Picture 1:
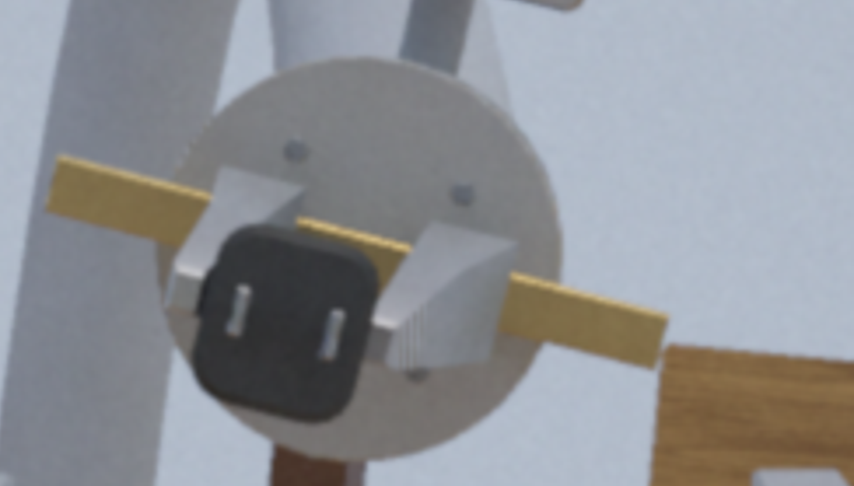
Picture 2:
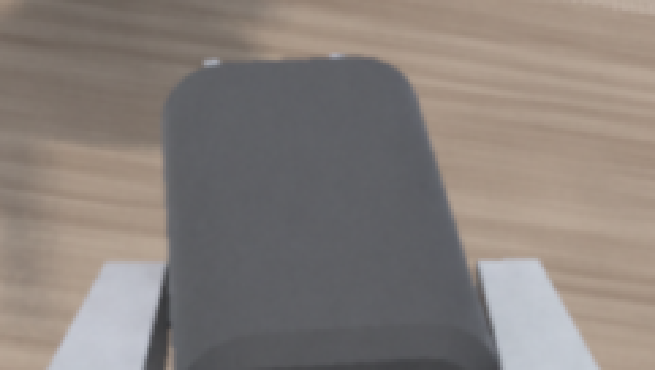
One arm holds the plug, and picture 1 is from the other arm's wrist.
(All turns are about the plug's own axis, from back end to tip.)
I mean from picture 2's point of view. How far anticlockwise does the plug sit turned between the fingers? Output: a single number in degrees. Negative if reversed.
0
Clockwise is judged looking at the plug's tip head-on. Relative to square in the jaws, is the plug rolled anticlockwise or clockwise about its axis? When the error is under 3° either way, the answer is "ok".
ok
